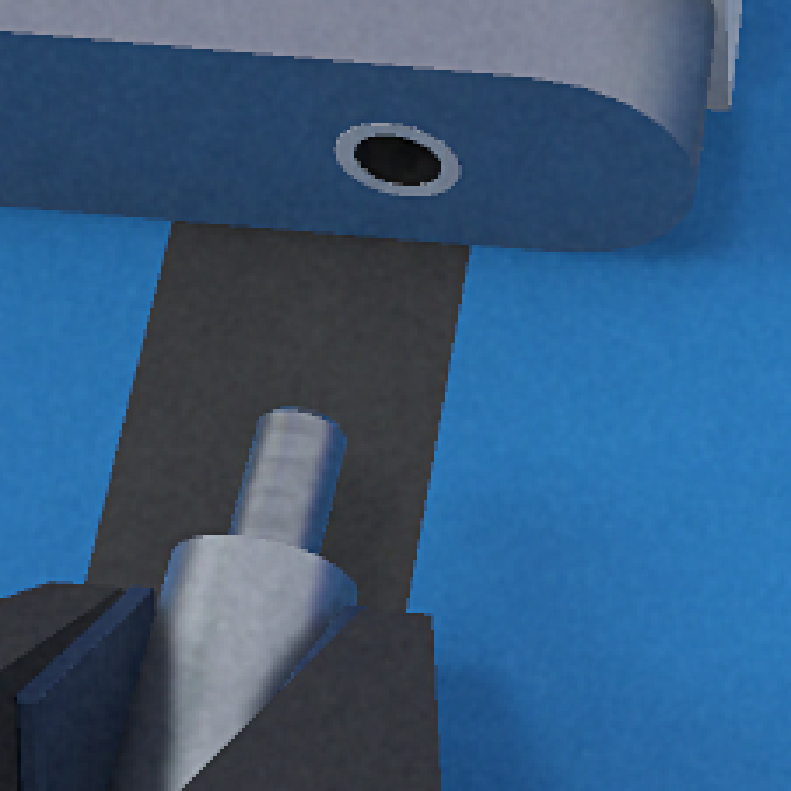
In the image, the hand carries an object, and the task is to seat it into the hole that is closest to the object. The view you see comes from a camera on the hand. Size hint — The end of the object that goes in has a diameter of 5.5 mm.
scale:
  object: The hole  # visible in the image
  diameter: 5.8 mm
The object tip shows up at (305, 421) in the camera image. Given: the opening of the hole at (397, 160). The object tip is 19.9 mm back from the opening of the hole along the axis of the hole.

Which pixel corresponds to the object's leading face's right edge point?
(335, 429)
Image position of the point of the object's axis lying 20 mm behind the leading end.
(231, 711)
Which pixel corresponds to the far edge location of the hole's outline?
(393, 183)
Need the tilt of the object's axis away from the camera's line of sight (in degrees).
64°
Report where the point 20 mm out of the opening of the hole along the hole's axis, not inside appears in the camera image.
(349, 421)
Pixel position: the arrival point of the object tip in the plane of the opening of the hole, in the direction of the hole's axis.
(355, 162)
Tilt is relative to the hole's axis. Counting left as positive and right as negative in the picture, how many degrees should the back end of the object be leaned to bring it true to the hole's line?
-3°
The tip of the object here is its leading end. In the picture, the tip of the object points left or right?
right
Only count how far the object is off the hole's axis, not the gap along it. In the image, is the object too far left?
Yes
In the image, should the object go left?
No
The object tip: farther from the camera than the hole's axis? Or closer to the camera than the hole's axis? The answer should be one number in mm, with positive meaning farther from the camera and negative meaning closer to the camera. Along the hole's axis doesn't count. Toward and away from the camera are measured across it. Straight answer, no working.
1.5
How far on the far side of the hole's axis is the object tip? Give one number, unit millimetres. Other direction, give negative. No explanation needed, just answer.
1.5
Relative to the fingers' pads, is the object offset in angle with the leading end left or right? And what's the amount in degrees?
Right, 2°
